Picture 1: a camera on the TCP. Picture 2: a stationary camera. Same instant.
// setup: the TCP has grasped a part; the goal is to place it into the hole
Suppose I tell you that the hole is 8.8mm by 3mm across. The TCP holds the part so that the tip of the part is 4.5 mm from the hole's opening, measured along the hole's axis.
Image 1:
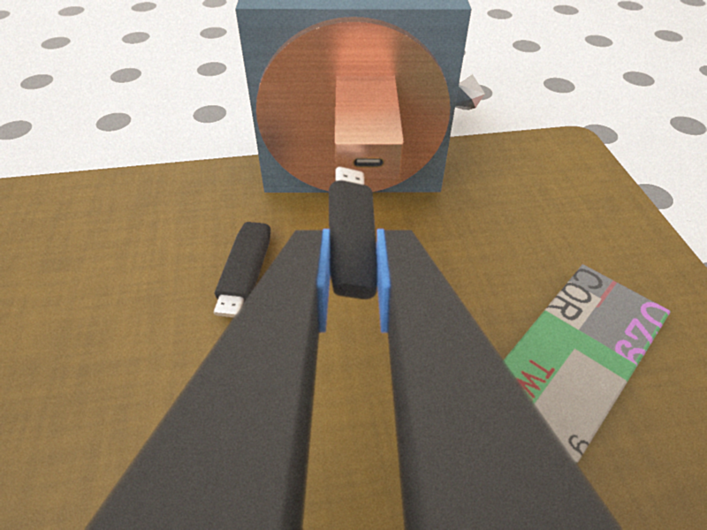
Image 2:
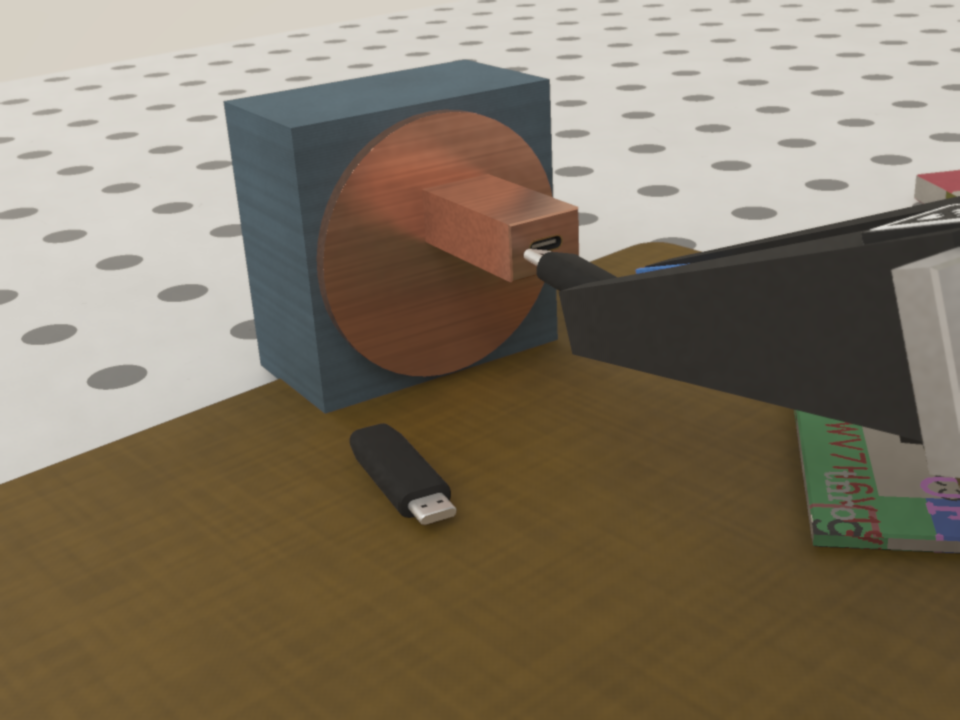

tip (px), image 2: x=537, y=254
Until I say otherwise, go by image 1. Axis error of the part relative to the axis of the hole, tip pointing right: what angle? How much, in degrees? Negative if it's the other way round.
-1.2
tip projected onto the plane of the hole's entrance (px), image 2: x=526, y=249
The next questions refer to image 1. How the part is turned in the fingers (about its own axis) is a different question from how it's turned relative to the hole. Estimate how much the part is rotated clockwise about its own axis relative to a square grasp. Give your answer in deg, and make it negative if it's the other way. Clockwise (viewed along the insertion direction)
18.9
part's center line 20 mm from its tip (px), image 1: x=352, y=225
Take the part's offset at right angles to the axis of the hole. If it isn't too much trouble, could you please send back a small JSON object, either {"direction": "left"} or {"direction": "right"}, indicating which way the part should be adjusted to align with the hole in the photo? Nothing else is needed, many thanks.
{"direction": "right"}
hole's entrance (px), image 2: x=545, y=244
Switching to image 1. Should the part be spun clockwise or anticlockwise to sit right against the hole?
anticlockwise
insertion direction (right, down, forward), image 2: [-0.54, -0.32, 0.78]
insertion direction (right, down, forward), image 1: [-0.01, -0.74, 0.67]
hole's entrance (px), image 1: x=368, y=162
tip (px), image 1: x=349, y=172
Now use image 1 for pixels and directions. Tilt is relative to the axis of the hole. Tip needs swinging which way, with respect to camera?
Away from the camera.
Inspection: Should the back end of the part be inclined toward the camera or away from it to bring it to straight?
The back end should be inclined 6.3° toward the camera.
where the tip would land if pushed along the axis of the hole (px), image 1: x=349, y=162
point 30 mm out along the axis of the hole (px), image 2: x=630, y=280
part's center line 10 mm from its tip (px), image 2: x=565, y=271
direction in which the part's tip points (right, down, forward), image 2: [-0.57, -0.41, 0.72]
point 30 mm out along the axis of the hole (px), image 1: x=372, y=234
